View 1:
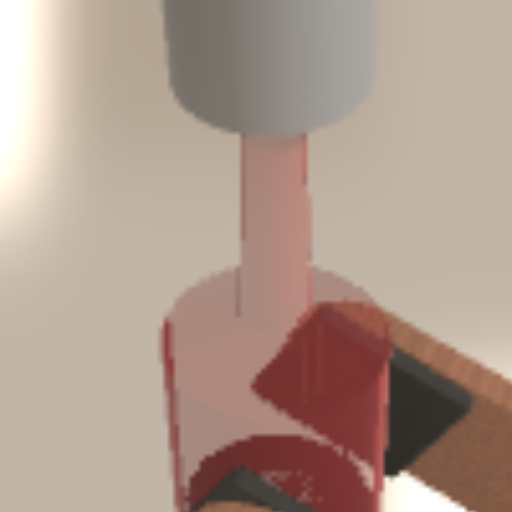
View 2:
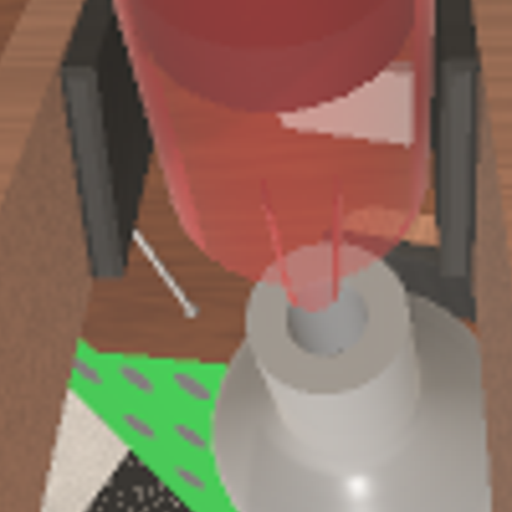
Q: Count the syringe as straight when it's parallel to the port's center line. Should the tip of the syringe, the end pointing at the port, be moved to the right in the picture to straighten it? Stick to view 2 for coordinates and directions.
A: Yes

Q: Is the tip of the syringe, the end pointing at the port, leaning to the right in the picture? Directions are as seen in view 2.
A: No
